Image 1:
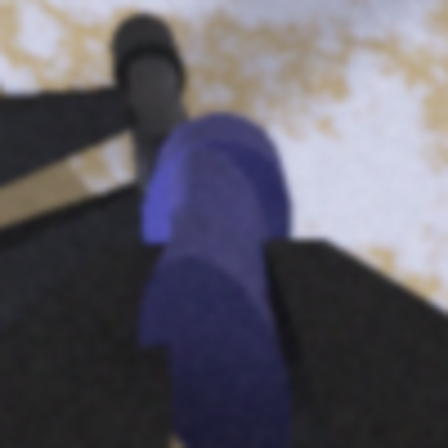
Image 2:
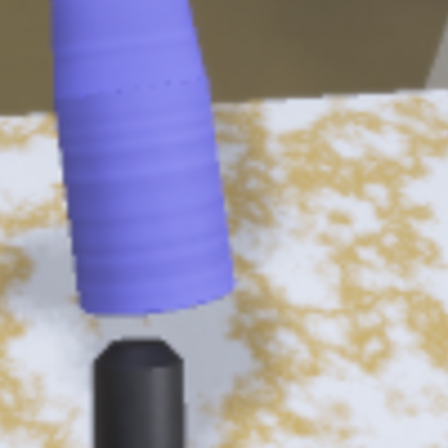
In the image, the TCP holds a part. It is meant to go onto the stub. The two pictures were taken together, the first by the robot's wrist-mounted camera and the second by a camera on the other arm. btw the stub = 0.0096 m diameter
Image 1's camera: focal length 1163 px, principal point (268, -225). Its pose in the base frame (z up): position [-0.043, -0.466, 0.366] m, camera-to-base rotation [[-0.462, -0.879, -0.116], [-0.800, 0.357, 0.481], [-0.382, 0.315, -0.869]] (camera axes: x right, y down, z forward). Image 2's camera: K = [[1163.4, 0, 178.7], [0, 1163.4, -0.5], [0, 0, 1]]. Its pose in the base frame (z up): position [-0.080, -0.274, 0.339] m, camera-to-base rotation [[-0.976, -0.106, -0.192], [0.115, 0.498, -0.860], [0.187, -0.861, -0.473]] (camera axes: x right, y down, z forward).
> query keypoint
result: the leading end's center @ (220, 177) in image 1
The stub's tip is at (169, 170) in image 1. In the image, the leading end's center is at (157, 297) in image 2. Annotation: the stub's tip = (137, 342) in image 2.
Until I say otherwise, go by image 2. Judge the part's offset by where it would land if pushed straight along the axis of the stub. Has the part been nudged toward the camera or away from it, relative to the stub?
Away from it

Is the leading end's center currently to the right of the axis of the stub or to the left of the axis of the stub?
right

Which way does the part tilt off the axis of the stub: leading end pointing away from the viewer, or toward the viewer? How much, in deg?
4 degrees away

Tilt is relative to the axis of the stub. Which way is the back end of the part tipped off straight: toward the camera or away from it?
The back end is tipped toward the camera.
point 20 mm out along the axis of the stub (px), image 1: (179, 217)
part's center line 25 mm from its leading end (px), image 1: (218, 222)
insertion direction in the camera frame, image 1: [-0.14, 0.06, 0.99]
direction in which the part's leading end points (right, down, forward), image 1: [-0.04, 0.14, 0.99]
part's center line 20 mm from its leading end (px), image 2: (133, 115)
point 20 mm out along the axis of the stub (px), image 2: (134, 147)
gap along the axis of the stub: 4 mm
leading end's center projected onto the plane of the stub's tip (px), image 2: (158, 332)
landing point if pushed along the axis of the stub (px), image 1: (217, 169)
